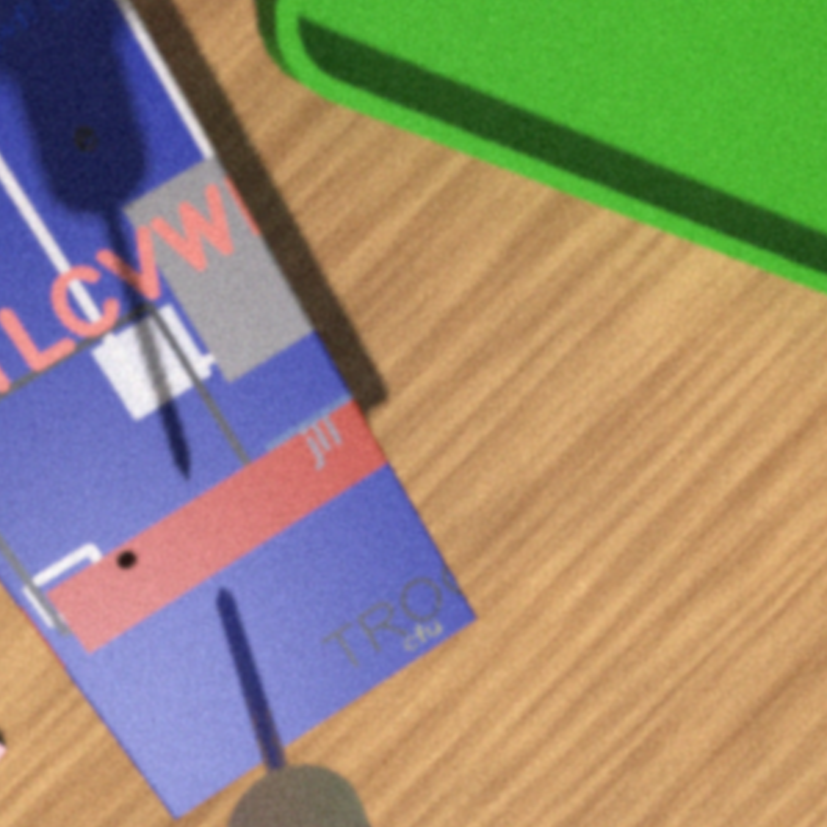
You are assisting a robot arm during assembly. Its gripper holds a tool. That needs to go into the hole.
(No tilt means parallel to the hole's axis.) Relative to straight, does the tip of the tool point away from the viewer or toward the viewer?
away

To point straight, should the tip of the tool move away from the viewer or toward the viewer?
toward

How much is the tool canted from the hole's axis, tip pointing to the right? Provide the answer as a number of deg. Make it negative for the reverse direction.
3

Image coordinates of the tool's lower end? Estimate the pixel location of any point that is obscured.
[220, 587]

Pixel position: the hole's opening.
[126, 560]

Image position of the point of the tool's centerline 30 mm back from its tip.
[270, 745]

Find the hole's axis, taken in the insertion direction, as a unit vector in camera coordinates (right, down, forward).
[-0.29, -0.25, 0.93]

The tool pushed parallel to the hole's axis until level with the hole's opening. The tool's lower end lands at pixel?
[201, 542]
